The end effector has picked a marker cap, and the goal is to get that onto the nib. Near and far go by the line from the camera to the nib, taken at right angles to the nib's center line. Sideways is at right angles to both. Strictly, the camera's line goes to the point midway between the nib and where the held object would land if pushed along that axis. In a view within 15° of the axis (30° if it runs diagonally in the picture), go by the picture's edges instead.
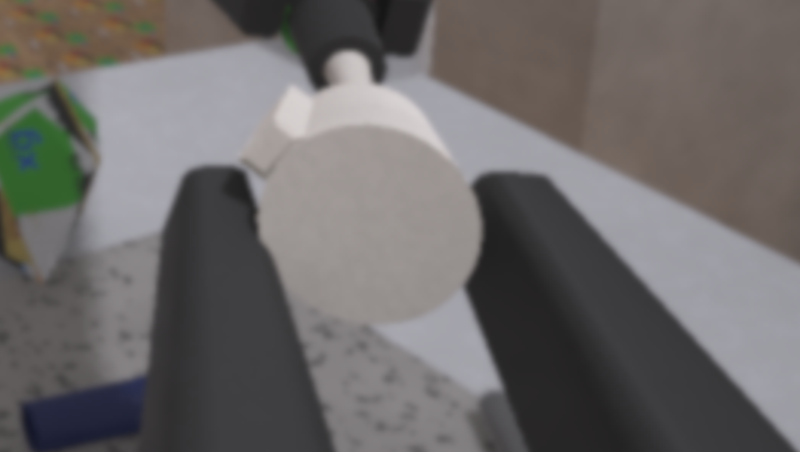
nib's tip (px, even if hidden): (360, 105)
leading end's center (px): (358, 151)
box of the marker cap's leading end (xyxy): [284, 83, 436, 220]
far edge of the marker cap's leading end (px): (381, 218)
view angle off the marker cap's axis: 7°
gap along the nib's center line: 16.1 mm
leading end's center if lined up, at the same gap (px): (388, 179)
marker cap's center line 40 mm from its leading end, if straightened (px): (455, 428)
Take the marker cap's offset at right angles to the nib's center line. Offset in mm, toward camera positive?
4.1 mm
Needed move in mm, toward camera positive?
-4.1 mm
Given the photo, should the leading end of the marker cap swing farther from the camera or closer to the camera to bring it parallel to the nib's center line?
closer
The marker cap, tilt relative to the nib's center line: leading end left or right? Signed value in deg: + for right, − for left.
+1
